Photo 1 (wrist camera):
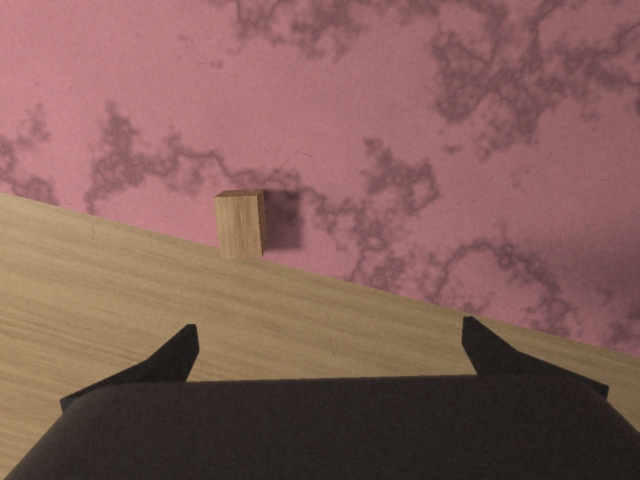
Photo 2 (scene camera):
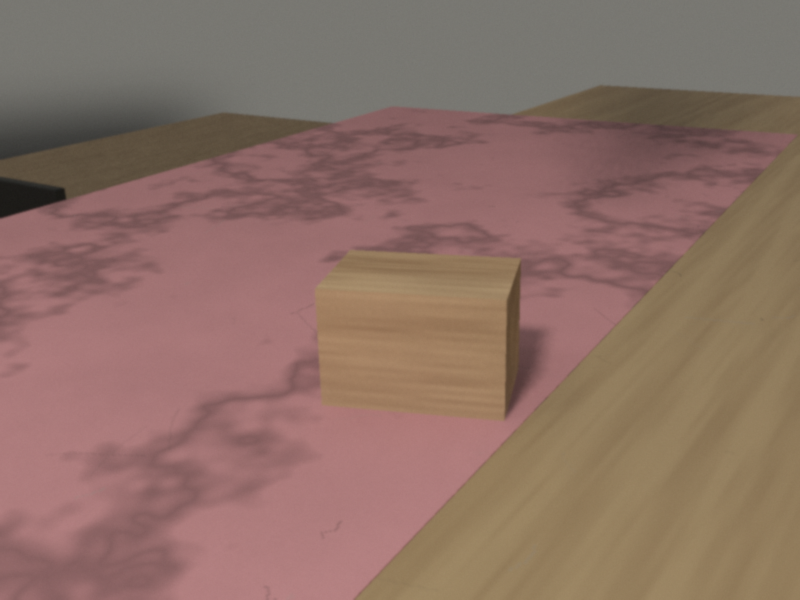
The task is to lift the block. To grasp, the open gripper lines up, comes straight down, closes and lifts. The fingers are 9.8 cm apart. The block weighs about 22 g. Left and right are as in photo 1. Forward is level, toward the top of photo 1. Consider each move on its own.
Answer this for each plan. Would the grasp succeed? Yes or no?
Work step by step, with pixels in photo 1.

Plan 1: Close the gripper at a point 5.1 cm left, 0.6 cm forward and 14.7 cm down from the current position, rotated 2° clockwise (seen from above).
Open fingertips: (188, 222) and (323, 223)
Their height above the table: 1.2 cm
Way in: clear.
The fingers overlap it by 1.7 cm from their tips.
Width at the pads: 2.8 cm
Once gripped, the pads press on it head-on.
Weight: about 22 g
Center of mass: (242, 222), 0.1 cm horizontally from the middle of where it's gripped
The pads can hold that.
Answer: Yes

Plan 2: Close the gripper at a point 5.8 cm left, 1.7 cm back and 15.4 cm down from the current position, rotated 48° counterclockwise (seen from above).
Open fingertips: (211, 295) and (289, 201)
Their height above the table: 0.5 cm
Way in: clear.
The fingers overlap it by 2.4 cm from their tips.
They meet a corner or a slope.
That's too steep for friction to hold.
Answer: No

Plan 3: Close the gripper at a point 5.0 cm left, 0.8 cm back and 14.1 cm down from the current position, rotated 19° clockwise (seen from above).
Open fingertips: (190, 224) and (322, 263)
Their height above the table: 1.8 cm
Way in: clear.
The fingers overlap it by 1.1 cm from their tips.
Width at the pads: 3.4 cm
Once gripped, the pads press on it about 10° from head-on.
Weight: about 22 g
Center of mass: (242, 222), 1.2 cm horizontally from the middle of where it's gripped
The pads can hold that.
Answer: Yes

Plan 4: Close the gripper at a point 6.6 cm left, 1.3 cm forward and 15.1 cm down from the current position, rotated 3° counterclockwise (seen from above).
Open fingertips: (168, 218) and (302, 208)
Their height above the table: 0.8 cm
Way in: clear.
The fingers overlap it by 2.1 cm from their tips.
Width at the pads: 2.8 cm
Once gripped, the pads press on it head-on.
Weight: about 22 g
Center of mass: (242, 222), 0.6 cm horizontally from the middle of where it's gripped
The pads can hold that.
Answer: Yes

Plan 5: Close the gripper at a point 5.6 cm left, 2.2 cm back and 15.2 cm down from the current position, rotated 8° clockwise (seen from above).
Open fingertips: (186, 250) and (315, 263)
Their height above the table: 0.7 cm
Way in: clear.
The fingers overlap it by 2.2 cm from their tips.
They meet a corner or a slope.
That's too steep for friction to hold.
Answer: No

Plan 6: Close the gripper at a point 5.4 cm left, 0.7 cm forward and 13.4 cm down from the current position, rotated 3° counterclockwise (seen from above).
Open fingertips: (178, 231) and (319, 220)
Their height above the table: 2.5 cm
Way in: clear.
The fingers overlap it by 0.4 cm from their tips.
Width at the pads: 2.8 cm
Once gripped, the pads press on it head-on.
Weight: about 22 g
Center of mass: (242, 222), 0.0 cm horizontally from the middle of where it's gripped
The pads can hold that.
Answer: Yes
